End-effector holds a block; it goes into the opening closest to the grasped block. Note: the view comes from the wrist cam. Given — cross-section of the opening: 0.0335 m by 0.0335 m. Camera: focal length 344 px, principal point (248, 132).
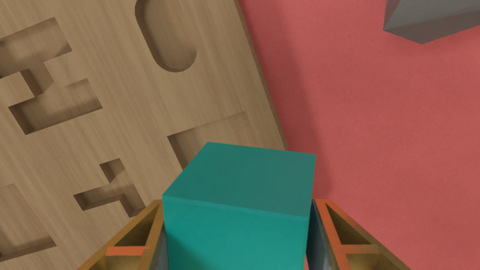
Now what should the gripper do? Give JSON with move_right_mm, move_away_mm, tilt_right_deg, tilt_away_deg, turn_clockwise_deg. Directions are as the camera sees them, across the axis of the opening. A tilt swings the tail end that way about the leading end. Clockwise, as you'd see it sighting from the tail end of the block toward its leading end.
{"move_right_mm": -14.6, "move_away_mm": 11.2, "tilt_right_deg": 11, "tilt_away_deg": -1, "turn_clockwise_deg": -21}
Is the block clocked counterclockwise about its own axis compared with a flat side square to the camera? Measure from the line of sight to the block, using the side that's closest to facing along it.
Yes
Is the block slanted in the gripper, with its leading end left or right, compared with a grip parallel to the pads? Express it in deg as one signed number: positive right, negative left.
14.6
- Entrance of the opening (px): (220, 160)
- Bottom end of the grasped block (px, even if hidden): (258, 193)
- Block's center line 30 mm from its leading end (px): (231, 267)
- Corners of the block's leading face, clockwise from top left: (210, 143), (313, 155), (304, 242), (212, 226)
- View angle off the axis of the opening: 27.7°
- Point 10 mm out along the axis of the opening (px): (217, 171)
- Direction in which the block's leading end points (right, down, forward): [0.22, -0.36, 0.90]
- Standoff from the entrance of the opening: 39.2 mm
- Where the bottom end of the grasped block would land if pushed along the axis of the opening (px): (259, 140)
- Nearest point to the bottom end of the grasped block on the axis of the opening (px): (206, 218)
